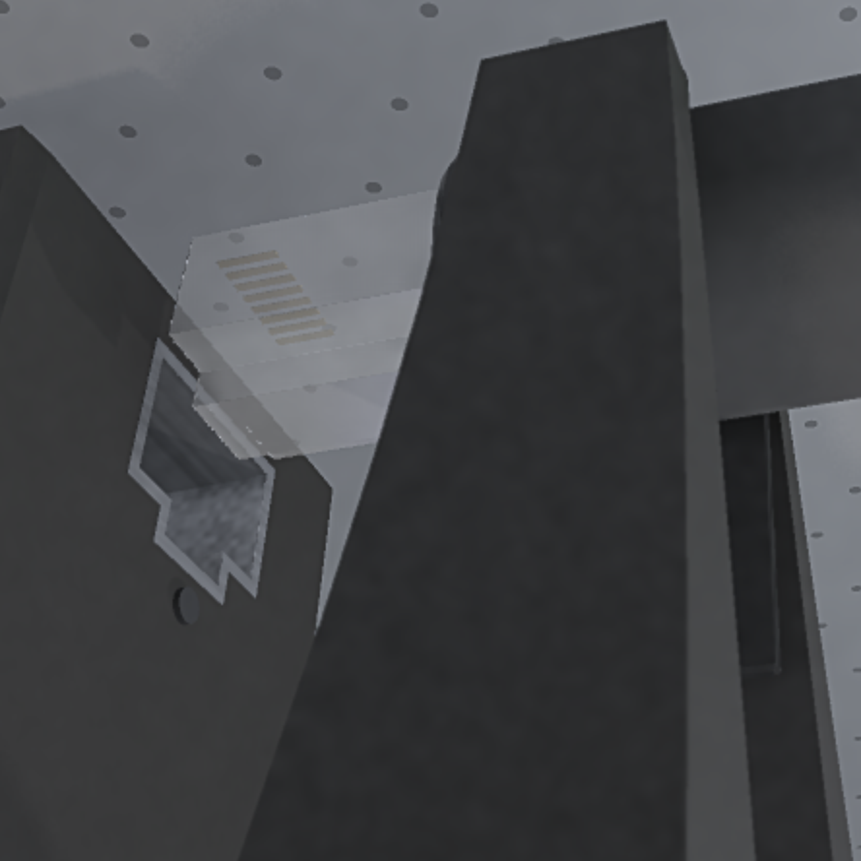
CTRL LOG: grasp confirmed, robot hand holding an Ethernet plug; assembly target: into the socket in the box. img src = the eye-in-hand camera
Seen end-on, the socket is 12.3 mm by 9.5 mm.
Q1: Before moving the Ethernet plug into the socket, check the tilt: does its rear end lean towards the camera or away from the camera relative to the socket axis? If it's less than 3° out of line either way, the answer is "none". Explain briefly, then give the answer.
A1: If it were straight, the Ethernet plug would be seen about 63° from end-on
It's seen about 62° from end-on
Its rear end leans 63 - 62 = 1° towards the camera, so its leading end points away from the camera
Answer: none
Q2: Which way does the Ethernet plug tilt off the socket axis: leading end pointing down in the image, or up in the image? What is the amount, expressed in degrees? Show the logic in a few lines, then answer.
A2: Leading end at x=230, y=352
30 mm back along its center line: x=765, y=256
If it were straight, that would be at x=764, y=243
The difference has a component of 13.5 px down in the image
At about 19.69 px/mm, that's 13.5 / 19.69 = 0.7 mm
Its rear end leans asin(0.7 / 30) = 1° that way, so its leading end points up in the image
Answer: 1° up
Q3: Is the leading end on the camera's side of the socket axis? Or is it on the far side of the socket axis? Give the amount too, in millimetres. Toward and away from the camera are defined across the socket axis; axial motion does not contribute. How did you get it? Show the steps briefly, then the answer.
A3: Leading end at x=230, y=352, socket at x=207, y=471
Gap along the axis ≈ 4.1 mm
Pushed straight in, it lands at x=163, y=366
Its miss has a component of 21.4 px towards the camera
Scale that way ≈ 8.95 px/mm
Offset = 21.4 / 8.95 = 2.4 mm
Answer: 2.4 mm to the camera's side
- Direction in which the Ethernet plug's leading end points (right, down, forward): [-0.96, 0.16, 0.21]
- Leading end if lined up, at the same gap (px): x=272, y=459
